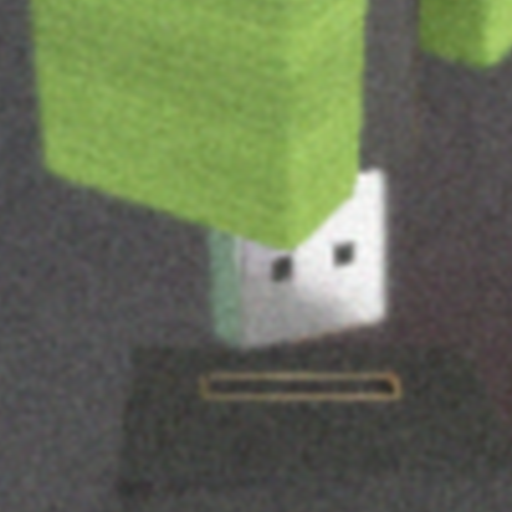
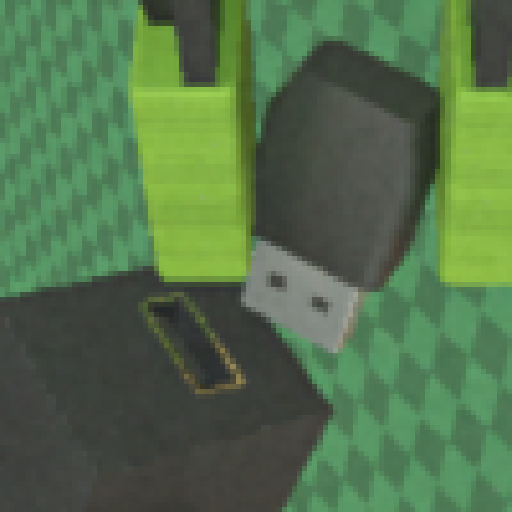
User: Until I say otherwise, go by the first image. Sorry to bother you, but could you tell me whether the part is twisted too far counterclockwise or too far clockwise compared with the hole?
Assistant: Counterclockwise
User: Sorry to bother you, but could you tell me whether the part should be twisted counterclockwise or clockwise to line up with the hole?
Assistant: Clockwise
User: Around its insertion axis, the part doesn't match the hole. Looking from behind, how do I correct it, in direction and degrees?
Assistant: Clockwise by 29.6°
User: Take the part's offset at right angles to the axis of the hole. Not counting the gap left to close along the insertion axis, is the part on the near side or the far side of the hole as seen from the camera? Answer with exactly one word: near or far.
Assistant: far
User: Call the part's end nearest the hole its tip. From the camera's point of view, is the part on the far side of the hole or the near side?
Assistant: The far side
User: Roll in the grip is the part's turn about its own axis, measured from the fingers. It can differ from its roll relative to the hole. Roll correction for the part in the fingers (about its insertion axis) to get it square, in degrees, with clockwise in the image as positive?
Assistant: -26.2°
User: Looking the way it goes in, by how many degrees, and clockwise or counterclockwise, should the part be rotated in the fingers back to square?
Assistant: It should be rotated 26.2° counterclockwise back to square.
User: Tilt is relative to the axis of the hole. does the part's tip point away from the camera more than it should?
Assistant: yes
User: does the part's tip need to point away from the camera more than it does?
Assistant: no
